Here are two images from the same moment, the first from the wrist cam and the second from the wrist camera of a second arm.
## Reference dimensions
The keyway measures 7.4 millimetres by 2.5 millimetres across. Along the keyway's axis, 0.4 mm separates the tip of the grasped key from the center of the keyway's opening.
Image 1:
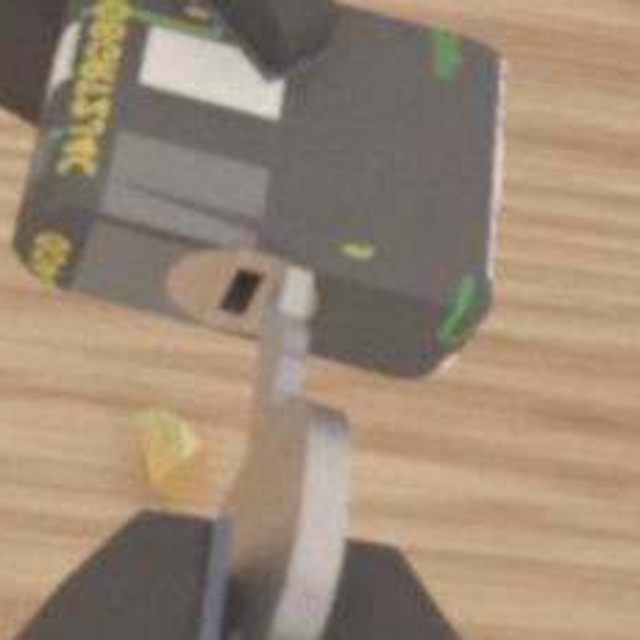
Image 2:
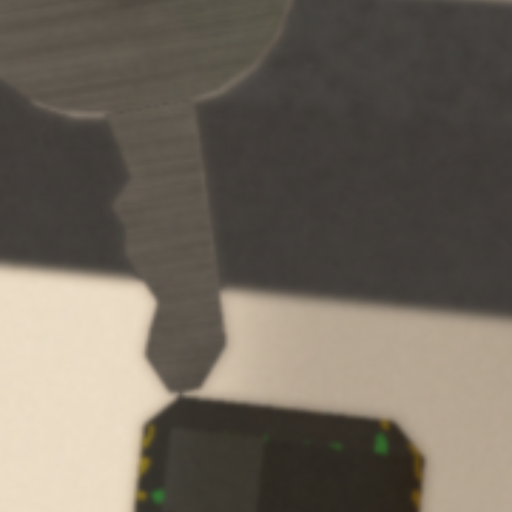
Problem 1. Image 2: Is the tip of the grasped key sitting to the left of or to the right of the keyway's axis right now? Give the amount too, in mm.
6.5 mm left

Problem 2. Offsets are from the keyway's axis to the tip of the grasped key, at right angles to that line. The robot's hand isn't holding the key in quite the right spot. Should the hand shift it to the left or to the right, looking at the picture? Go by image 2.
It should shift it to the right.

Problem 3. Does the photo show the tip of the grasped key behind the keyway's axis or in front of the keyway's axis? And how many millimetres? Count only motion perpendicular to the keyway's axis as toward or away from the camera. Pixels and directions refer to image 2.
2.8 mm behind

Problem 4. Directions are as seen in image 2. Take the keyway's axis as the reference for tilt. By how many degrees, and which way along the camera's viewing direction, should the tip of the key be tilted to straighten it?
2° toward the camera

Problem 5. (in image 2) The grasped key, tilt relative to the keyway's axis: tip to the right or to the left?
Right

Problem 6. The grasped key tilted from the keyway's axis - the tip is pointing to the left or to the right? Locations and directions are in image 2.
Right

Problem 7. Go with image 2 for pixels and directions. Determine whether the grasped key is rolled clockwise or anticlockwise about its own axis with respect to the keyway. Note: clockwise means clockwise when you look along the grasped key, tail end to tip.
Clockwise

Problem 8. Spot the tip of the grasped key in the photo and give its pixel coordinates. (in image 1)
[292, 265]

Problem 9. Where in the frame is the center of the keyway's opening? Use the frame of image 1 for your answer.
[240, 292]

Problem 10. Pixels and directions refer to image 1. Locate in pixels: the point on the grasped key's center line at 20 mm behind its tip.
[273, 444]

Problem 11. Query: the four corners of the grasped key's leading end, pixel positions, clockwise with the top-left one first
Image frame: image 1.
[285, 253], [308, 261], [298, 278], [275, 270]

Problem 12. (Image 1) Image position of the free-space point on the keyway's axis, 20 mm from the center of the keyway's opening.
[208, 502]

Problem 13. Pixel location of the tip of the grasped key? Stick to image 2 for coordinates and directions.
[185, 392]

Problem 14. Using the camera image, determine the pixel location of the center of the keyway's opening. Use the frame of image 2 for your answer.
[276, 408]

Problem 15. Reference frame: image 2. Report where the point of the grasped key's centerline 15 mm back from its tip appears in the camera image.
[156, 186]

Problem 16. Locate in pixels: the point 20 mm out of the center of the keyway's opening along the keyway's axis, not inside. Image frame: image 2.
[305, 127]

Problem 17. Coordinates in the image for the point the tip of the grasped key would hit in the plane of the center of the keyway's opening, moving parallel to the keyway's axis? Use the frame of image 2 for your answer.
[184, 398]

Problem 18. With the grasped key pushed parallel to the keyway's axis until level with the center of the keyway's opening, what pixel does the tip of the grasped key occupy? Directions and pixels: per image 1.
[292, 261]

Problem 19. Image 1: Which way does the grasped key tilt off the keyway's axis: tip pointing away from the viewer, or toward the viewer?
Away
